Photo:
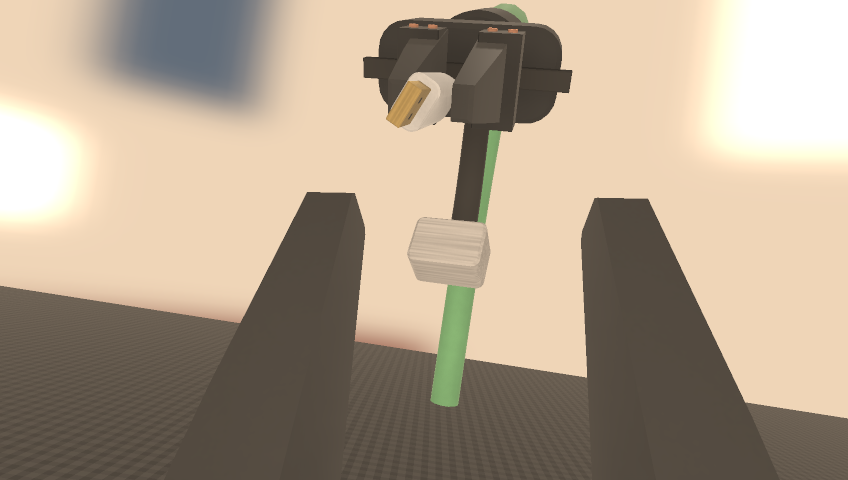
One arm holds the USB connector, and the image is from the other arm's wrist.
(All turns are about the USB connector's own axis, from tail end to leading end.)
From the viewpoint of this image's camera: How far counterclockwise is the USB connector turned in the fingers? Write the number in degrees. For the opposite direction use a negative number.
-29
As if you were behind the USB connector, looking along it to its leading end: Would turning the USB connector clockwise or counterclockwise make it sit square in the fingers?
clockwise
